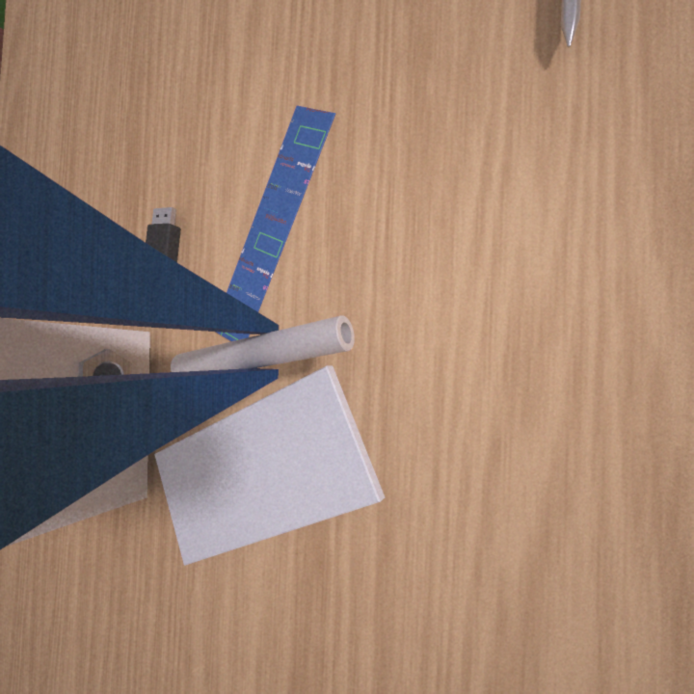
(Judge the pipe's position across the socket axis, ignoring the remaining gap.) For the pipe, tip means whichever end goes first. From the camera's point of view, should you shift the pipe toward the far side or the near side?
The near side

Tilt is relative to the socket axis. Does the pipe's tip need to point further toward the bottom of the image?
No

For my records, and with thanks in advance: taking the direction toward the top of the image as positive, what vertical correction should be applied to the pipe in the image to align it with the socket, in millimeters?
-3.7 mm

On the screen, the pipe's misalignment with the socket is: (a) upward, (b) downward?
(a) upward

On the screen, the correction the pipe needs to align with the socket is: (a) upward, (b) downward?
(b) downward

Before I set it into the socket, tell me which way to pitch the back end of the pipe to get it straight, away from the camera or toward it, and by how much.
Away from the camera by 3°

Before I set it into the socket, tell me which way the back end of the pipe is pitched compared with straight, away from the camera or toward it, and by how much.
Toward the camera by 3°

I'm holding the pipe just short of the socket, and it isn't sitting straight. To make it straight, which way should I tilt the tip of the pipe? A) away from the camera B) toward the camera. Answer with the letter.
B
